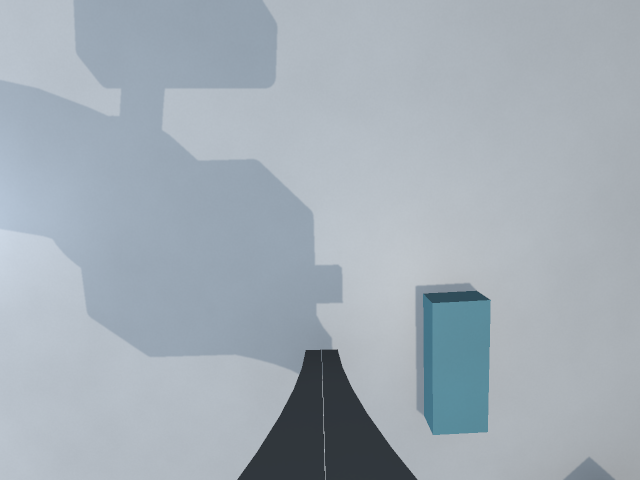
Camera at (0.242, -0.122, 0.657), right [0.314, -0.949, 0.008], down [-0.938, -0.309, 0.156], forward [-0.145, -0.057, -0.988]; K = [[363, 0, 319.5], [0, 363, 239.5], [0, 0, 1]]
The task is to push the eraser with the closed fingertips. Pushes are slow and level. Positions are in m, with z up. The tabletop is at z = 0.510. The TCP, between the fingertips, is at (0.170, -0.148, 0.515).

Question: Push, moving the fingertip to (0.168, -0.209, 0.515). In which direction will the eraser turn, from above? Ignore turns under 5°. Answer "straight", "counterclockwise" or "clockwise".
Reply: counterclockwise

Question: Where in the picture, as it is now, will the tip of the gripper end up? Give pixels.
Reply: (455, 411)

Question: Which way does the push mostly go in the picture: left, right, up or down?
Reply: right

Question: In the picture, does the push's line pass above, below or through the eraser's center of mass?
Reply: Below it
